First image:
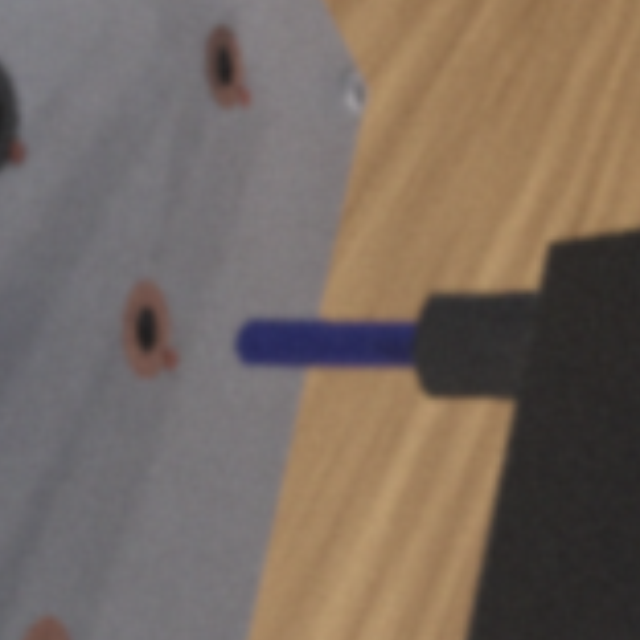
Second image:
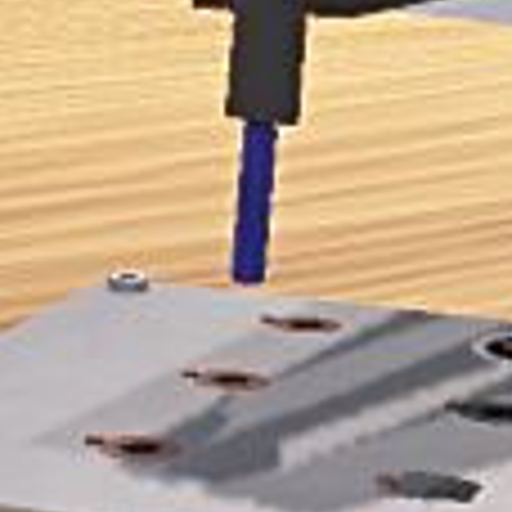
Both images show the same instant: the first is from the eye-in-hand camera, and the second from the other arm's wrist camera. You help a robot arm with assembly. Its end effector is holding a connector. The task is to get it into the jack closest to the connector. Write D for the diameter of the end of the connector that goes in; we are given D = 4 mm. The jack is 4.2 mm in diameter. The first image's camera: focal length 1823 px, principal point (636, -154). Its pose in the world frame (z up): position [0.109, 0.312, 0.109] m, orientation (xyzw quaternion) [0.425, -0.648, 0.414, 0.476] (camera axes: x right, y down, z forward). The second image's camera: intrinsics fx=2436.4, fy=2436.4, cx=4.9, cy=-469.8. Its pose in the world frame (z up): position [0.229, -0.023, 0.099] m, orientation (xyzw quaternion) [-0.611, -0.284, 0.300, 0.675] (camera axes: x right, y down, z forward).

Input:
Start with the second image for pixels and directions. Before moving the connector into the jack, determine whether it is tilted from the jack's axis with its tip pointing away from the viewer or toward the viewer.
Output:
Toward
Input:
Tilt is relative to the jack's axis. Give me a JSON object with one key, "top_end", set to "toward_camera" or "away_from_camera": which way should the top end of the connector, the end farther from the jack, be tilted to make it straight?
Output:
{"top_end": "toward_camera"}
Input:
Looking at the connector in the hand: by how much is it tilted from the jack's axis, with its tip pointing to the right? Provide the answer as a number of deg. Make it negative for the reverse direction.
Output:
-5
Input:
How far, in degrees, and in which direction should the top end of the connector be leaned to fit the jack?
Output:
5° to the left
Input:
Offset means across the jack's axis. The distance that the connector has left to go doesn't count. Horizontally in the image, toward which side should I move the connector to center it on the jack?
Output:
The left.
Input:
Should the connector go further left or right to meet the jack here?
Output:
left
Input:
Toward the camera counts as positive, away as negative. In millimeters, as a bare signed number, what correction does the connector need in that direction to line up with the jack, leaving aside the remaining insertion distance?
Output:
2.4
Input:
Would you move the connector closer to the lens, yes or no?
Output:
Yes
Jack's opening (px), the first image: (146, 329)
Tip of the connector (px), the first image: (243, 342)
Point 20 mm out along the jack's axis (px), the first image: (362, 311)
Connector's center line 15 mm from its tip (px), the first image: (402, 344)
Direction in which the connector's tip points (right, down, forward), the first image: [-0.94, 0.08, 0.32]
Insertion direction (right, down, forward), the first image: [-0.97, 0.13, 0.20]
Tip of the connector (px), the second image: (247, 283)
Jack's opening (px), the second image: (231, 380)
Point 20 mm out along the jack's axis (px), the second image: (232, 197)
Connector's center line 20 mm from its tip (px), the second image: (262, 103)
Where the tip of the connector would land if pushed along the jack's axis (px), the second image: (246, 375)
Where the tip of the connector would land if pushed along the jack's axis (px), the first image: (133, 351)
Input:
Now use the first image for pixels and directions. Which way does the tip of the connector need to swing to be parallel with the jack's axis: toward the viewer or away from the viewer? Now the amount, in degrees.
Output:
6° toward
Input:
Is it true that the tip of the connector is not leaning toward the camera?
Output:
Yes
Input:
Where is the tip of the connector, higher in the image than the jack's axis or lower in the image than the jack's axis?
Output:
Lower
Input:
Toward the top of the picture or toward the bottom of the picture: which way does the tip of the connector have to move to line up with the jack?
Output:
Up
